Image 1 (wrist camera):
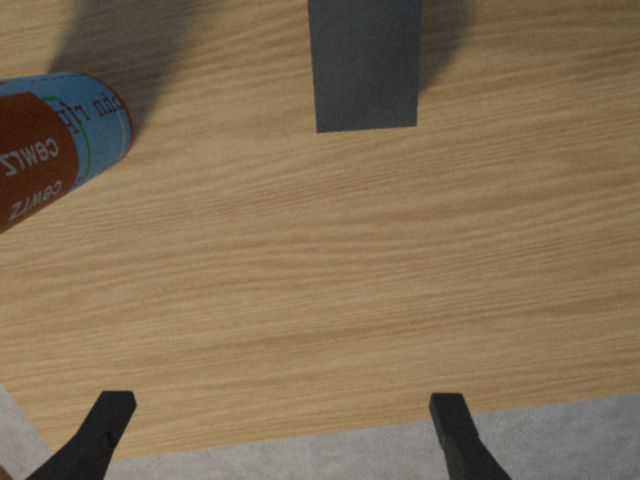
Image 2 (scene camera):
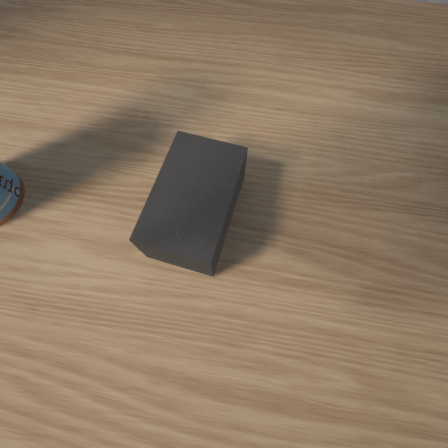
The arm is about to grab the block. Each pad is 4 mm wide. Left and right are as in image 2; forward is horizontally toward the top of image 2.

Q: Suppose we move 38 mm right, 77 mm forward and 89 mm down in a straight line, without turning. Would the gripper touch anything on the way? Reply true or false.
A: false
